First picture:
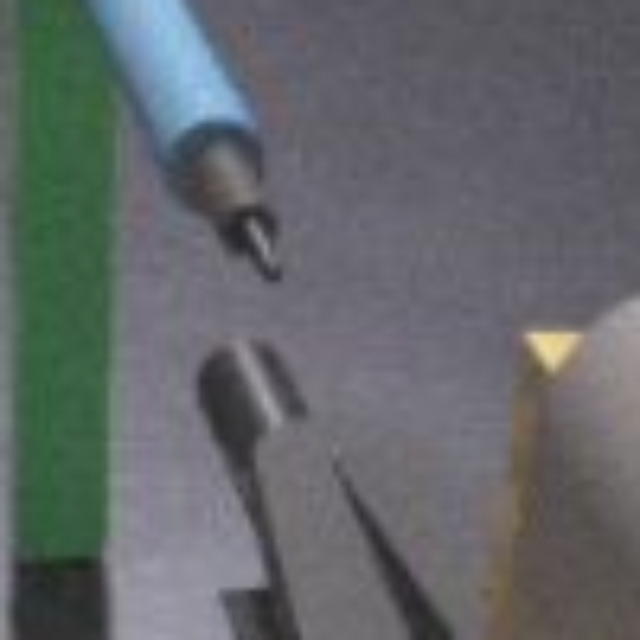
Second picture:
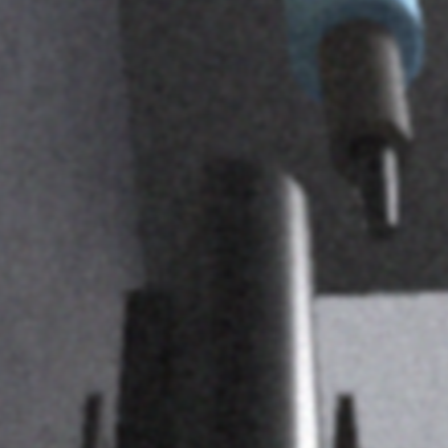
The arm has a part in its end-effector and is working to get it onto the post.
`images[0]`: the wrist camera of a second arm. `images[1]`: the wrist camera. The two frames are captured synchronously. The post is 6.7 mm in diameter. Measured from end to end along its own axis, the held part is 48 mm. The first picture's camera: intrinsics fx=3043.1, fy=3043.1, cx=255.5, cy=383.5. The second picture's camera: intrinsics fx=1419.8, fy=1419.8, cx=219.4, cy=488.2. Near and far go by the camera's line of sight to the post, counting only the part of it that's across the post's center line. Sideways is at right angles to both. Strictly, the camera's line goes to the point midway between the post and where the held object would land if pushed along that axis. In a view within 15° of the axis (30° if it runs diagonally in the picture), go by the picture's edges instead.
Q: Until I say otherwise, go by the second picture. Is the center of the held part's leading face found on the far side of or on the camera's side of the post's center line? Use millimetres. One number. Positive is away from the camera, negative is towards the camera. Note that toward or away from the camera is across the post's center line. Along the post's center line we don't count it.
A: -4.2
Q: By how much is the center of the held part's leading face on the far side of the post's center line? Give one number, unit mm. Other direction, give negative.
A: -4.2
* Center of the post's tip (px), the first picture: (272, 274)
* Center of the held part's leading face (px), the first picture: (240, 381)
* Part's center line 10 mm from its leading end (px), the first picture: (263, 430)
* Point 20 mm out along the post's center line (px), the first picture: (323, 370)
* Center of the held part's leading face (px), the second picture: (237, 216)
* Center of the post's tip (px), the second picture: (381, 229)
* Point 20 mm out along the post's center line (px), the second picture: (408, 420)
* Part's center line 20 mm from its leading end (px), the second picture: (240, 415)
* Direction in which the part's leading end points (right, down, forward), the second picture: [0.00, -0.70, 0.71]
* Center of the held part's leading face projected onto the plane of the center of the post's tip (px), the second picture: (236, 192)
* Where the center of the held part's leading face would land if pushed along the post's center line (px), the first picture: (233, 367)
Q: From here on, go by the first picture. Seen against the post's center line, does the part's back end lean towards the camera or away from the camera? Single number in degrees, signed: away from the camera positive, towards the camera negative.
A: 0.0
